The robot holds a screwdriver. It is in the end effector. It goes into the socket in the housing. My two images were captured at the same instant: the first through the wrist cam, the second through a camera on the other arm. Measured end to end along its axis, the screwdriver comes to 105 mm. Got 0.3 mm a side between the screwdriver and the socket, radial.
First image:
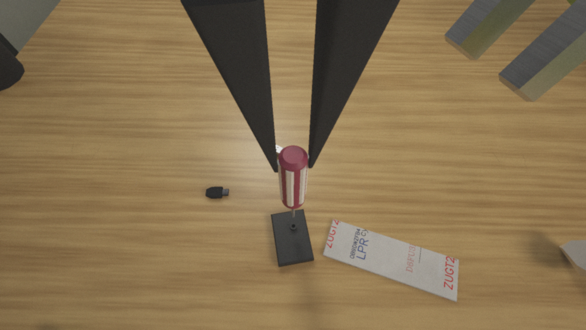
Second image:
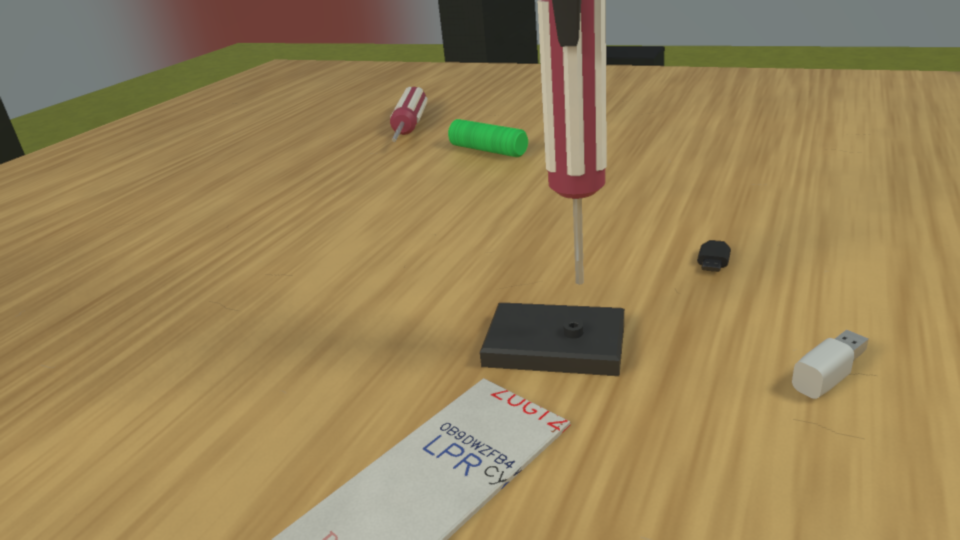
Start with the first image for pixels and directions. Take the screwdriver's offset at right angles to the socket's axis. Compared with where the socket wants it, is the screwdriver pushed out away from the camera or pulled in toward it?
Pushed out
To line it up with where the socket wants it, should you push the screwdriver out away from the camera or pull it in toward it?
Pull in
